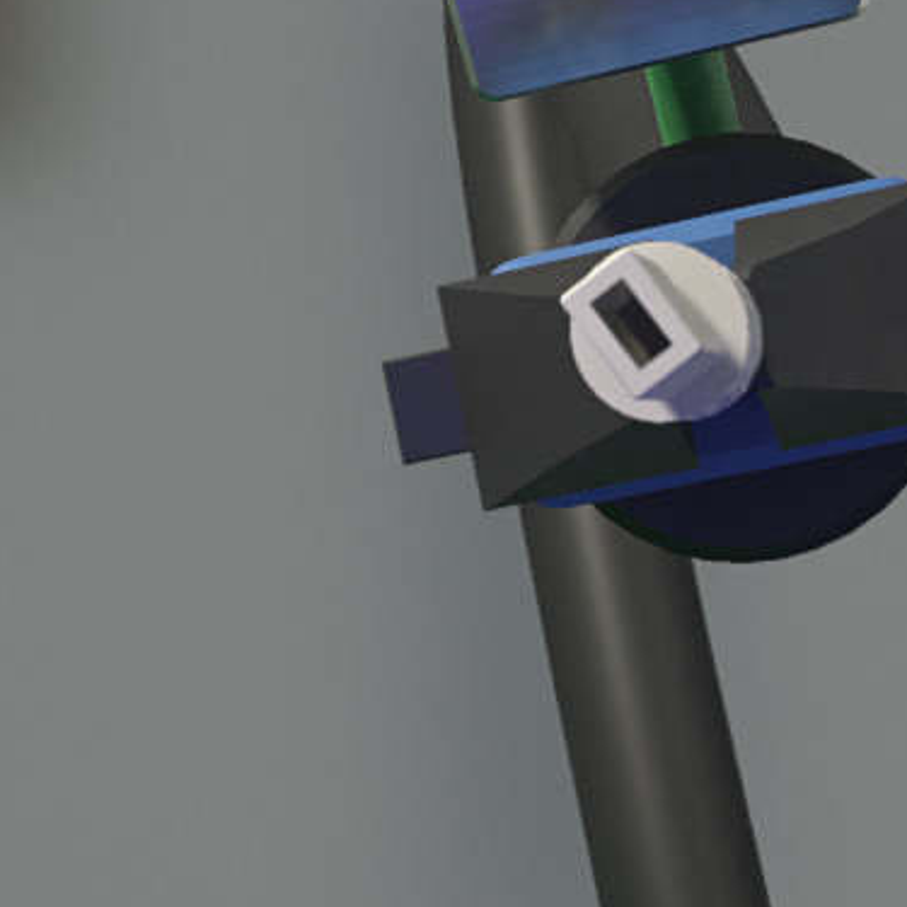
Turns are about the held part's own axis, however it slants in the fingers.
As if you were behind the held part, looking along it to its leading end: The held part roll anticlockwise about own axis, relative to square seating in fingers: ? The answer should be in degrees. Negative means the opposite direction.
-26

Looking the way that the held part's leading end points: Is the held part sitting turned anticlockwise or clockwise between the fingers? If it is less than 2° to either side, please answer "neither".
clockwise

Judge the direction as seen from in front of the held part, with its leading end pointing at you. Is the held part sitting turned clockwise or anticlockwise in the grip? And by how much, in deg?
26° anticlockwise
